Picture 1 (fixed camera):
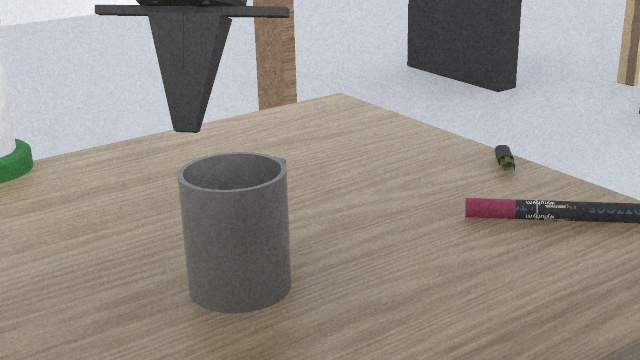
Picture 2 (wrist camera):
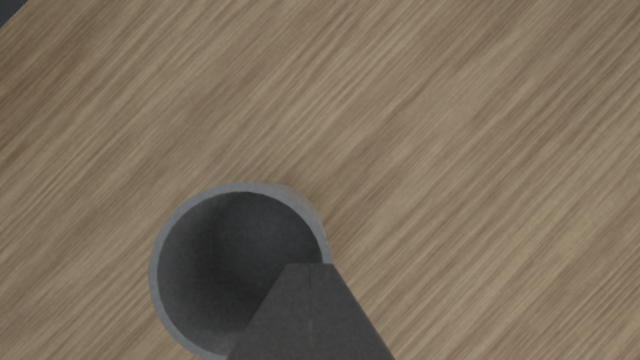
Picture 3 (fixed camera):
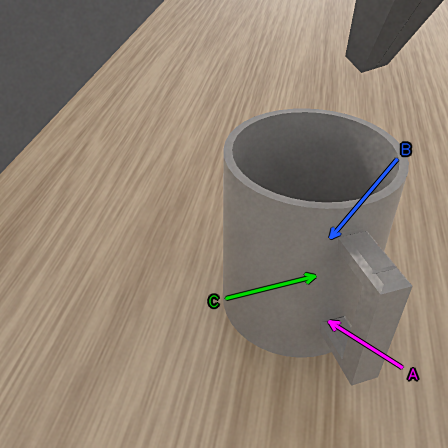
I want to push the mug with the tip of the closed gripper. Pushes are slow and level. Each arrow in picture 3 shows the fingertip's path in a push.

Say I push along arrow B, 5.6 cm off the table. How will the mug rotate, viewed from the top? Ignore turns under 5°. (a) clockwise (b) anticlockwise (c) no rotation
a
